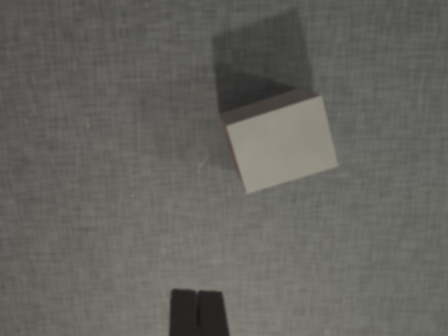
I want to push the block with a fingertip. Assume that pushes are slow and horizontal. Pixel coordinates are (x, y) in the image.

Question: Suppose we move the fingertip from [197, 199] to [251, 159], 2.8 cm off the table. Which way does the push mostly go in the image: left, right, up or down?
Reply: right

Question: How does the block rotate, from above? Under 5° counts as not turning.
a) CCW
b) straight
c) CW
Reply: b
